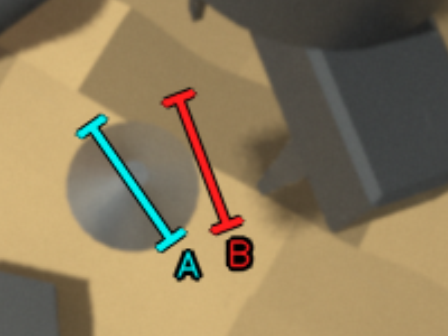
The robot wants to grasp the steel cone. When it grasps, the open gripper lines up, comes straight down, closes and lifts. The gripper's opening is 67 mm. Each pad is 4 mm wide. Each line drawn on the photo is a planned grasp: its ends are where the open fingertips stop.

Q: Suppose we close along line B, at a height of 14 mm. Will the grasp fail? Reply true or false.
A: true
